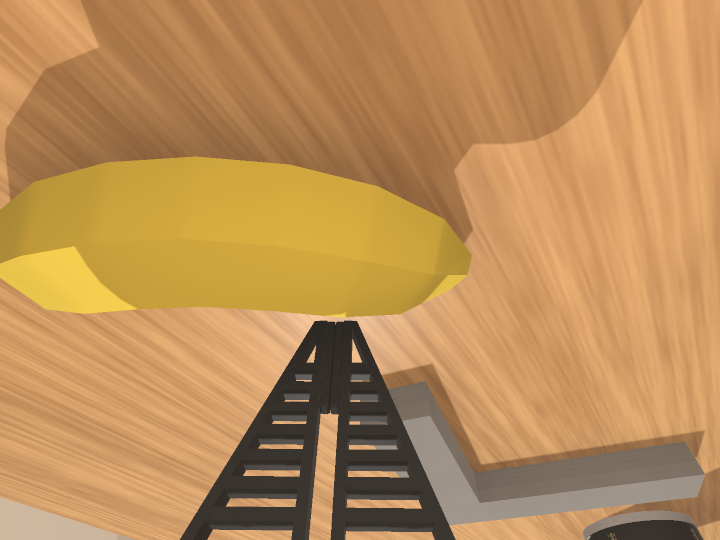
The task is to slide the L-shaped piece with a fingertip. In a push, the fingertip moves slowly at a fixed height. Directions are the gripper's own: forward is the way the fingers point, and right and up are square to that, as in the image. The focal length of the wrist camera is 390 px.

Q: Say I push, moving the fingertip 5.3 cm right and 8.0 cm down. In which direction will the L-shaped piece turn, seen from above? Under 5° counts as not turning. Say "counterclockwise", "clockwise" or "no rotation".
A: no rotation

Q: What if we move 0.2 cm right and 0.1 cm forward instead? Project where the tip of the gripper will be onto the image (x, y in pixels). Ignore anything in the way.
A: (341, 323)

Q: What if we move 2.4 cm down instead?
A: (340, 371)
